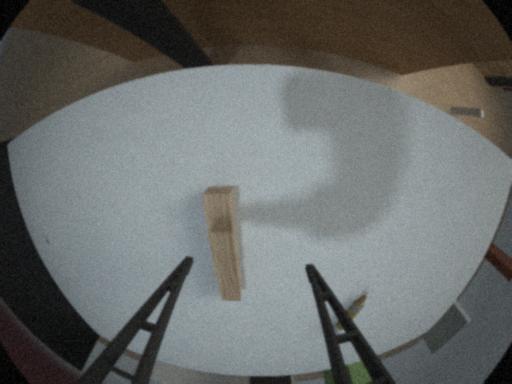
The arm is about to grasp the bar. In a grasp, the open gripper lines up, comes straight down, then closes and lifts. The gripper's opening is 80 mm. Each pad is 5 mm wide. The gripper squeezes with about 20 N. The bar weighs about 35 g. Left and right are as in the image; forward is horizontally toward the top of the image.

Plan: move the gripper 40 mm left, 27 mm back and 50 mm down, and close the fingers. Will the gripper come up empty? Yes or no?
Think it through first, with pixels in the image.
Open fingertips: (176, 245) and (251, 253)
Their height above the table: 7 mm
Way in: clear.
The fingers overlap it by 13 mm from their tips.
Width at the pads: 22 mm
Once gripped, the pads press on it head-on.
Weight: about 35 g
Center of mass: (225, 253), 1 mm horizontally from the middle of where it's gripped
The pads can hold that.
Answer: No
